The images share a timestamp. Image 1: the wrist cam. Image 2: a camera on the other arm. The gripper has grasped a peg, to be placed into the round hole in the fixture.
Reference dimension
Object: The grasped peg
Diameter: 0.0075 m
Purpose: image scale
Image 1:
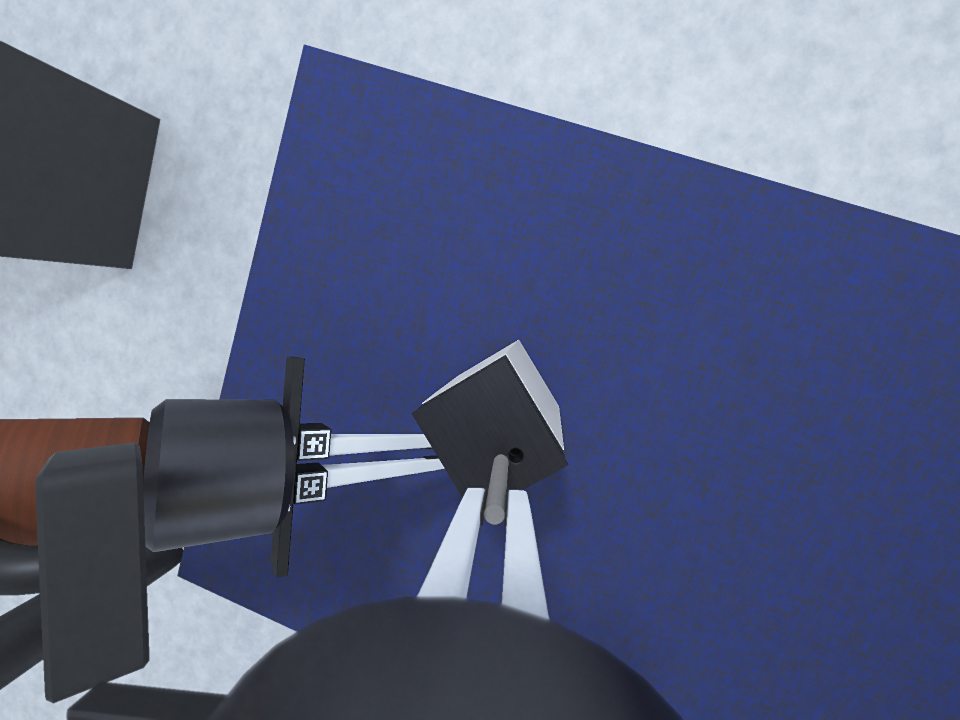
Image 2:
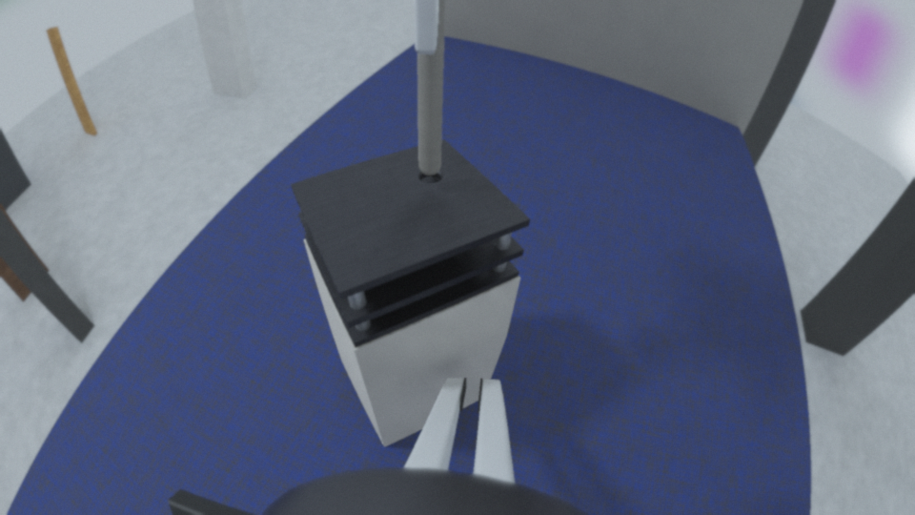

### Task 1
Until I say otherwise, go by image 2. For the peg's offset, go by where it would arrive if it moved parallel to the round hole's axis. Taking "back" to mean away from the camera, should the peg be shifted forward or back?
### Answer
back
